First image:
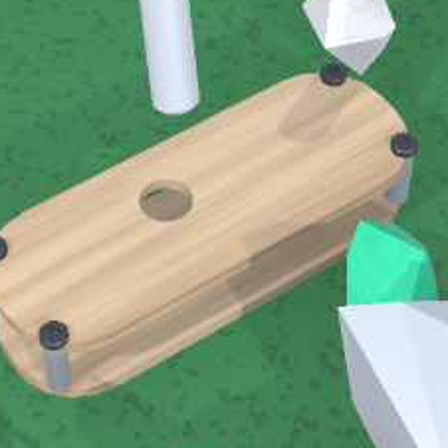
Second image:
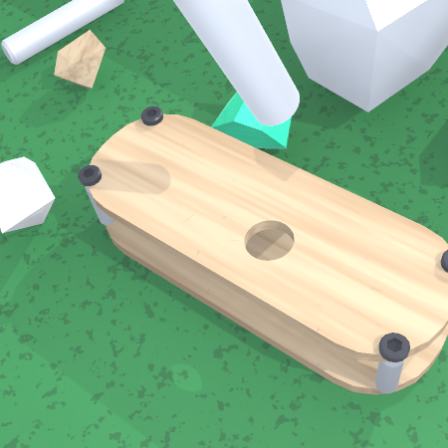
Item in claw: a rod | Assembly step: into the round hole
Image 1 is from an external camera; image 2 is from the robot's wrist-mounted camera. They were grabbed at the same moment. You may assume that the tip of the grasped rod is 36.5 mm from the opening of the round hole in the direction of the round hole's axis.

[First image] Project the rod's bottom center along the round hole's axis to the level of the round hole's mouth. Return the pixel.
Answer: x=178, y=219

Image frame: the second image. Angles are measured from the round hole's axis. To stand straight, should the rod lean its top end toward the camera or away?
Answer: away

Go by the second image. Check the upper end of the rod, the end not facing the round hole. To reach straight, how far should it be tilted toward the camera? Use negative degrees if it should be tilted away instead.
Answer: -12°

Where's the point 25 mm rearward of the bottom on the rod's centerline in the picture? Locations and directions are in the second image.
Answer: x=224, y=21

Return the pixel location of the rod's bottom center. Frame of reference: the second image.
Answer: x=278, y=107

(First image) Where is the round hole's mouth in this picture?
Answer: x=166, y=200

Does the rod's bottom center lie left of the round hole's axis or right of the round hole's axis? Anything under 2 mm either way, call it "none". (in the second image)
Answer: right

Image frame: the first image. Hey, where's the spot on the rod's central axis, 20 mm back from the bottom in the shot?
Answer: x=165, y=14

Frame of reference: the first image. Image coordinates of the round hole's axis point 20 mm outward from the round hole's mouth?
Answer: x=164, y=140

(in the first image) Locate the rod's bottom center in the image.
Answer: x=176, y=106

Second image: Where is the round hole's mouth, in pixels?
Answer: x=269, y=240

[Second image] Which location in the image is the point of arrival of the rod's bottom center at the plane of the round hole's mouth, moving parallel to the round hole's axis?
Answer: x=286, y=224

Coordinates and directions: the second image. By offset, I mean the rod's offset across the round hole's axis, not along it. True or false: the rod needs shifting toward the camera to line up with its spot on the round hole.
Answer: True

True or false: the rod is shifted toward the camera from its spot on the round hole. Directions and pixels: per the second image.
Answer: False

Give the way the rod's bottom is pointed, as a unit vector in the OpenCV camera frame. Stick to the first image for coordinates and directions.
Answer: [0.12, 0.90, 0.43]

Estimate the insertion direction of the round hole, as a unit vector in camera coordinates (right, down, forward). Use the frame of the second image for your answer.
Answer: [0.15, 0.52, 0.84]

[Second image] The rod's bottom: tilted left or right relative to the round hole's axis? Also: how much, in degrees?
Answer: right, 18 degrees

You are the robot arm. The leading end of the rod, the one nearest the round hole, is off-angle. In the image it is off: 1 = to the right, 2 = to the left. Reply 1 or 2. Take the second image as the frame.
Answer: 1

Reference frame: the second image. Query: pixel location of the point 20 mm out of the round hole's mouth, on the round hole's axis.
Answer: x=263, y=183

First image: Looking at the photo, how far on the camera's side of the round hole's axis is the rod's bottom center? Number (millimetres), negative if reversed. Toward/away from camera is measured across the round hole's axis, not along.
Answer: 5.4

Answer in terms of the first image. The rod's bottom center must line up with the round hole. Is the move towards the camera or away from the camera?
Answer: away
